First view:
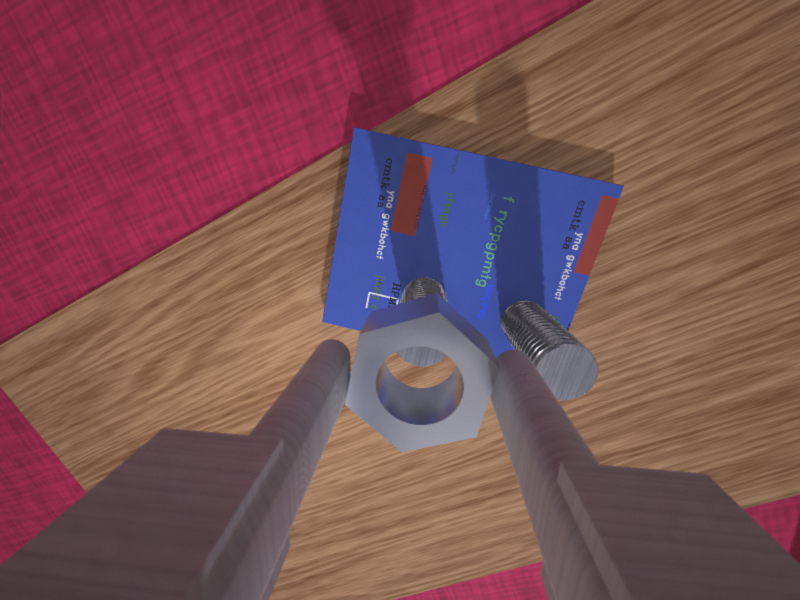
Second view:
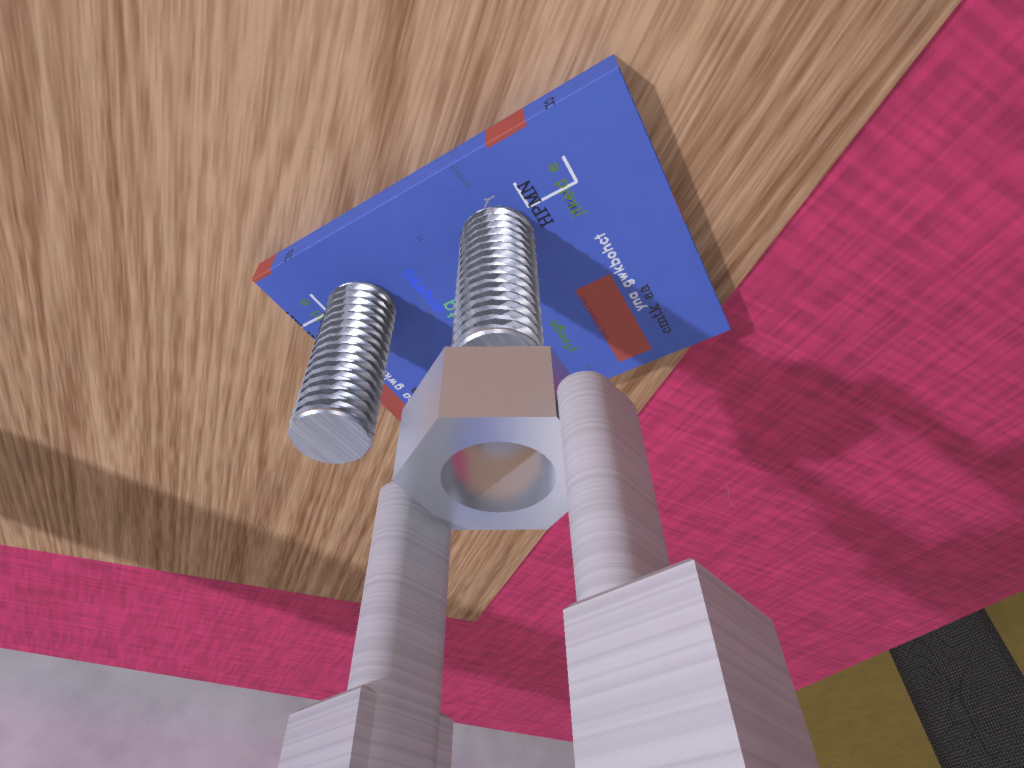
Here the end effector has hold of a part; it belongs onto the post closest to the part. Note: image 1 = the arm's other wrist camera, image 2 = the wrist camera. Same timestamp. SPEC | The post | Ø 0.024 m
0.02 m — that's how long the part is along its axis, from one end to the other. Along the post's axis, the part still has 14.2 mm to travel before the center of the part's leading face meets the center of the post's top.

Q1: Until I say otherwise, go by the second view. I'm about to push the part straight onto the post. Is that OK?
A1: Yes. It's lined up and straight, so slide it straight on.
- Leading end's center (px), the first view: [420, 355]
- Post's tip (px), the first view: [422, 339]
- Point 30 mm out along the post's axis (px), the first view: [419, 378]
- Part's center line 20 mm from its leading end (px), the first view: [419, 386]
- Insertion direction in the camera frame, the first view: [0.10, -0.26, 0.96]
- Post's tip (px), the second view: [497, 366]
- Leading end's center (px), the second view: [498, 407]
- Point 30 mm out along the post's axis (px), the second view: [498, 462]
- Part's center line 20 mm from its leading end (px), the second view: [498, 477]
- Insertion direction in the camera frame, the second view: [-0.01, -0.70, 0.72]
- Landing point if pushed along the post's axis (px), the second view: [498, 366]
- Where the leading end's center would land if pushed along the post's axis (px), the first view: [421, 339]
